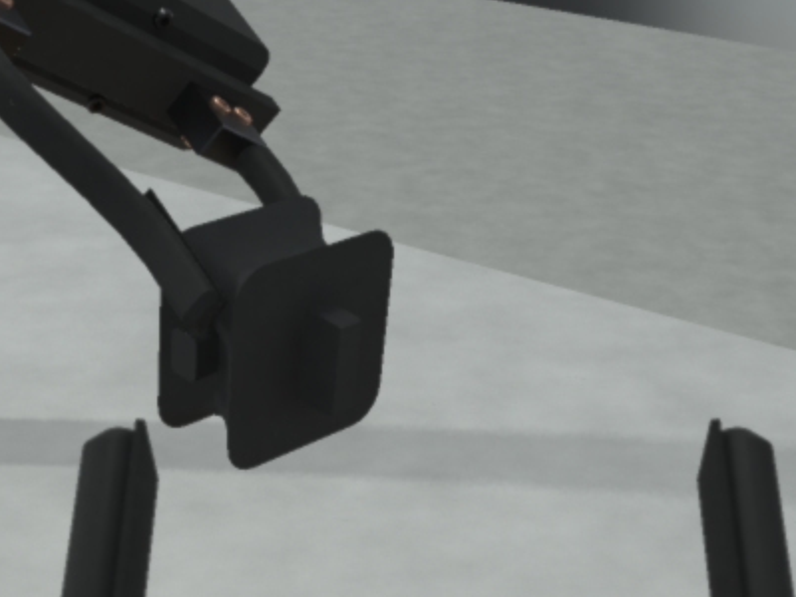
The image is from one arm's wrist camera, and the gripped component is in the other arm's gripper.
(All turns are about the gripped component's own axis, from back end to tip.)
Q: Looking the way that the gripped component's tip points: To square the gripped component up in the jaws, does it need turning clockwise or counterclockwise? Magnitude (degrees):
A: Counterclockwise, 29°
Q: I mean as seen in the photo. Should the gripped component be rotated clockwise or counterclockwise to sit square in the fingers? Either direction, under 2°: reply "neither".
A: Clockwise
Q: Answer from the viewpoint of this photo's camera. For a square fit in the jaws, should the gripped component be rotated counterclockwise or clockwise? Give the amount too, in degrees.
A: Clockwise, 29°
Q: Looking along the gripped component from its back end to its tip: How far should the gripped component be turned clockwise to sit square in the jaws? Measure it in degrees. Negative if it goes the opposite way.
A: -29
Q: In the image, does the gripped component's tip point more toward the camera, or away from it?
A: Toward
